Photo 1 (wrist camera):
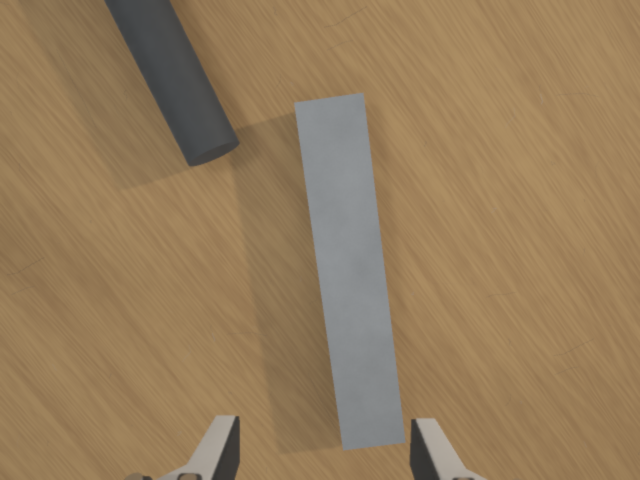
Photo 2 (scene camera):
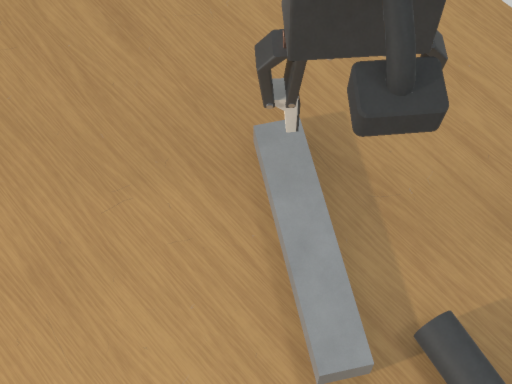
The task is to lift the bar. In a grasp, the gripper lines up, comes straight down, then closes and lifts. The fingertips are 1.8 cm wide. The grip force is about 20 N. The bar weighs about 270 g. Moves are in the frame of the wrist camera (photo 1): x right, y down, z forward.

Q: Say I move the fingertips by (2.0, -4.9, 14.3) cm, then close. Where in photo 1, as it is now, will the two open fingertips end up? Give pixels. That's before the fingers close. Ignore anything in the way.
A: (306, 274) and (393, 275)

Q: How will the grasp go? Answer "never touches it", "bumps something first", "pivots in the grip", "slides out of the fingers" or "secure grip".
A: secure grip
